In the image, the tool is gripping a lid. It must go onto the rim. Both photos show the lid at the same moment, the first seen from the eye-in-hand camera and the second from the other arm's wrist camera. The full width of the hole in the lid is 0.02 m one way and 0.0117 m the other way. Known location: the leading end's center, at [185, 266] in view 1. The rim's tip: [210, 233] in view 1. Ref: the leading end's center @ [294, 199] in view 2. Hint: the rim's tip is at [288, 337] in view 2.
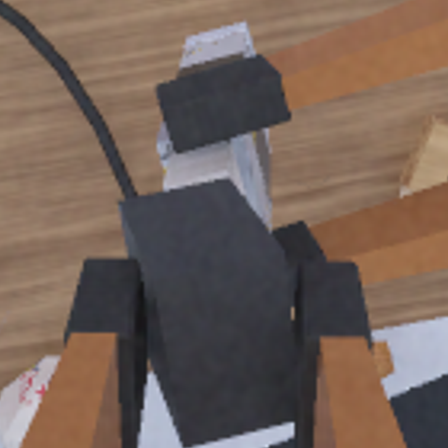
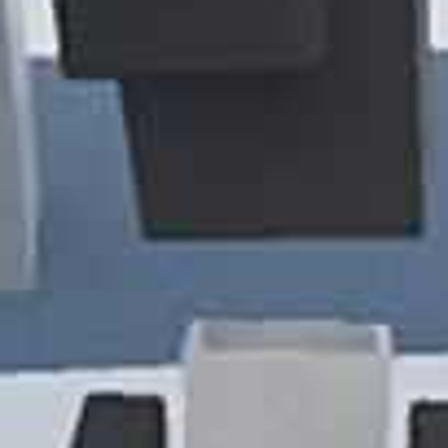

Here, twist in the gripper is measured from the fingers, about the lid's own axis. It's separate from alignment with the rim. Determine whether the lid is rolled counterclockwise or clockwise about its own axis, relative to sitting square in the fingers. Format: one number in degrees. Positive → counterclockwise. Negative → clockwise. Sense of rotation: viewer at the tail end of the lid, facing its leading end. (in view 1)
8

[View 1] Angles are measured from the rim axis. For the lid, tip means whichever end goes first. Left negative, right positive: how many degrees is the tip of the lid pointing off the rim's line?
-16°

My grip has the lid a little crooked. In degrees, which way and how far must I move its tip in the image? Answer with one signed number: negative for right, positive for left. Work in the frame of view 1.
-16°
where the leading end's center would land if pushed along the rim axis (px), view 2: [292, 328]

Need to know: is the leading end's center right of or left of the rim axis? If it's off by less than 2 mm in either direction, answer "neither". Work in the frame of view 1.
left
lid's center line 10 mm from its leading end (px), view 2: [284, 93]
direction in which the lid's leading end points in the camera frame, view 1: [-0.24, -0.44, 0.86]

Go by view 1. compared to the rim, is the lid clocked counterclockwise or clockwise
clockwise

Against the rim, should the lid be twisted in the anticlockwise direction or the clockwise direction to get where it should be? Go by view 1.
anticlockwise

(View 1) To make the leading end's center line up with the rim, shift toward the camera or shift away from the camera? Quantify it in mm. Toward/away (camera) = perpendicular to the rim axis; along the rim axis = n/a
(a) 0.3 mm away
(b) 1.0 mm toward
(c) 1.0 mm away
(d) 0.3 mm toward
b

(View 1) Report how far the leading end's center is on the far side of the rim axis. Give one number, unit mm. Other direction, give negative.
1.0
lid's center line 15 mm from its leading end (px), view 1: [209, 311]
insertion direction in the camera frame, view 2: [-0.03, 0.92, 0.38]
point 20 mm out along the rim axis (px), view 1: [205, 285]
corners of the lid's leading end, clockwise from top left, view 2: [178, 163], [434, 159], [424, 240], [143, 243]
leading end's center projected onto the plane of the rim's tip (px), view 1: [190, 236]
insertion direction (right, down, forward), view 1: [0.04, -0.43, 0.90]

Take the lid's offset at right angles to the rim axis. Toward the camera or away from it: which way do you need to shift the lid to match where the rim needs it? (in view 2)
Toward

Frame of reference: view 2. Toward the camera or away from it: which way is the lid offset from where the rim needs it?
Away

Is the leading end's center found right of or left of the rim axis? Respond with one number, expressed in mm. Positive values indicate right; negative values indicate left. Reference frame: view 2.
0.3
